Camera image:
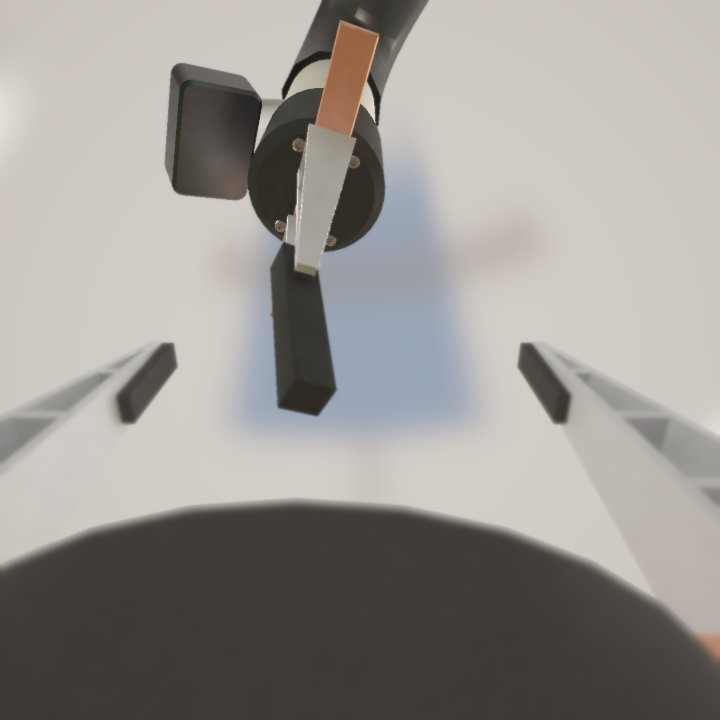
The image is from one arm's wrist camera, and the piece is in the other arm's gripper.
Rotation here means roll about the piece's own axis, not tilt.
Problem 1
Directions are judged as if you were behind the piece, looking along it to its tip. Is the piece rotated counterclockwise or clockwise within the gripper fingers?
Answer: Counterclockwise
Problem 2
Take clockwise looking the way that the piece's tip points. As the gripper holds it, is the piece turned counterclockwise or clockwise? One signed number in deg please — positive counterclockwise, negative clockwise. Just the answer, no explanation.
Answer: 11
